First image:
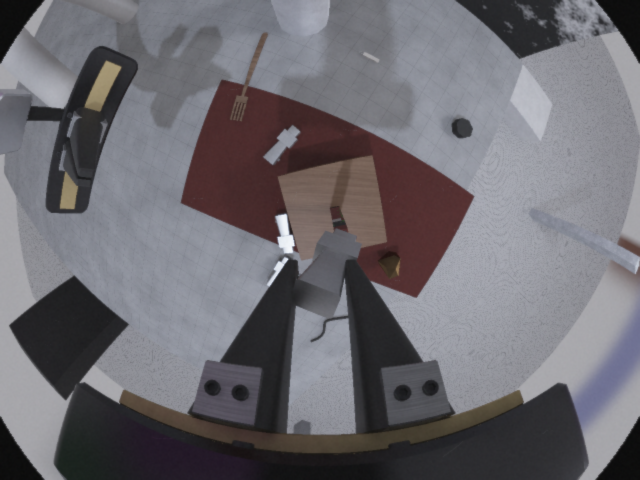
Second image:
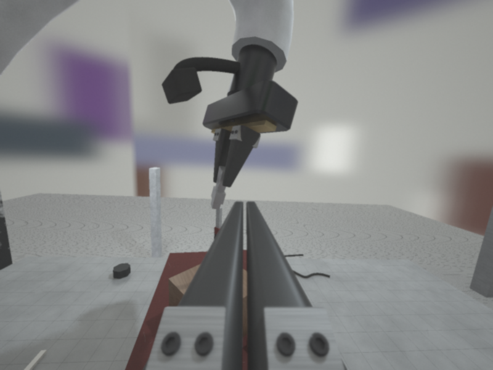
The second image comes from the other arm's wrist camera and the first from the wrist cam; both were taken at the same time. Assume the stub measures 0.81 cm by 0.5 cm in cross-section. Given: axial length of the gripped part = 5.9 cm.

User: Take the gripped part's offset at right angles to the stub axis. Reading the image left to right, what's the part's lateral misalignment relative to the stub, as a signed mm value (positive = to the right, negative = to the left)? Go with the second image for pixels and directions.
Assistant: -6.2 mm

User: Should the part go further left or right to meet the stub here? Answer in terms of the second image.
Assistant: right

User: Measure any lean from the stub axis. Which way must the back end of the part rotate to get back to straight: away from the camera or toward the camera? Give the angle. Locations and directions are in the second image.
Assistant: Away from the camera, 12°

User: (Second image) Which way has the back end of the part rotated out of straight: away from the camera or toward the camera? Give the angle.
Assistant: Toward the camera, 12°

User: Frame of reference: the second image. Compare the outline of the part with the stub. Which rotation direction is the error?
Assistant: Clockwise

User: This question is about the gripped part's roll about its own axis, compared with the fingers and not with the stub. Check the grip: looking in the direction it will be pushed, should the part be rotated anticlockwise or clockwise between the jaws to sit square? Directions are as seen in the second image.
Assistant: It should be rotated anticlockwise between the jaws.

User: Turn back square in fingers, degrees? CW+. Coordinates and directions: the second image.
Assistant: -14°

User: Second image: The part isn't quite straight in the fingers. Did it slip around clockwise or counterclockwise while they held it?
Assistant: It slipped around clockwise, 14 degrees.

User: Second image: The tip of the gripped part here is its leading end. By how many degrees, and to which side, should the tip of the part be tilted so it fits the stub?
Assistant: 13° to the right

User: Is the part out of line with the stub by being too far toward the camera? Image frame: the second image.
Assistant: Yes

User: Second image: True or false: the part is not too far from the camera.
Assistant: True
